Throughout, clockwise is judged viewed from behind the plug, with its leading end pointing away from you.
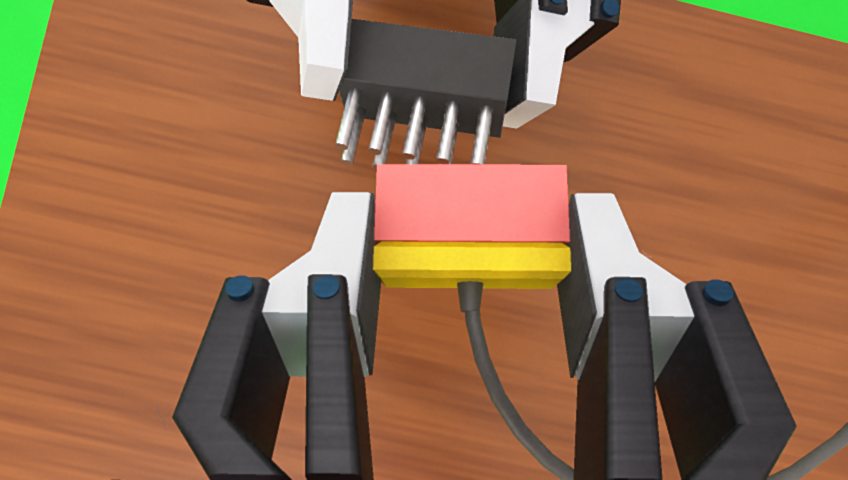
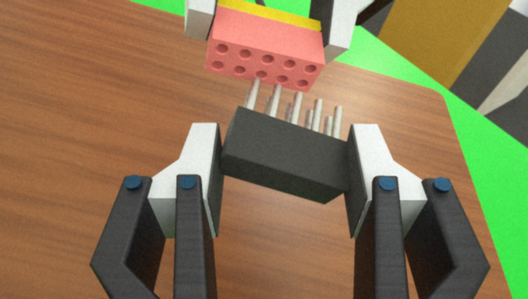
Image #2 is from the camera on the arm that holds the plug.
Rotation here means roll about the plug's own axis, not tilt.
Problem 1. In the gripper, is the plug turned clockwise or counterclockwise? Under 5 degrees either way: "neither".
clockwise
